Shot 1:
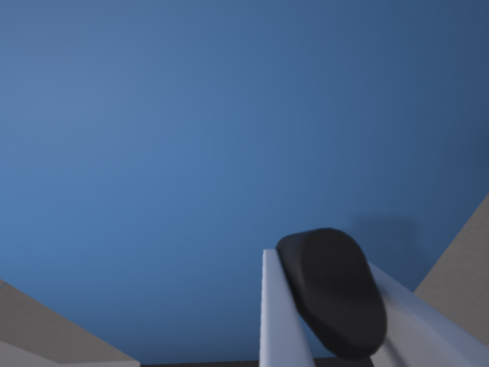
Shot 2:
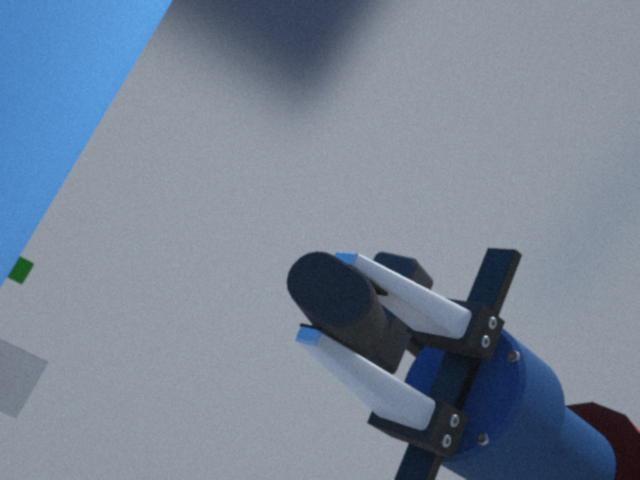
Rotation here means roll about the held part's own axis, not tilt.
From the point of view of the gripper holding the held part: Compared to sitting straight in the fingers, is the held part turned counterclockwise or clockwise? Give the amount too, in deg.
12 degrees counterclockwise
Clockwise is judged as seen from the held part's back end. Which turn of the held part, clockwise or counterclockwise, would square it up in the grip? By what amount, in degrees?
12 degrees clockwise
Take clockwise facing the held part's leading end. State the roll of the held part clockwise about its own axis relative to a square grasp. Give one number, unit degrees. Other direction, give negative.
12
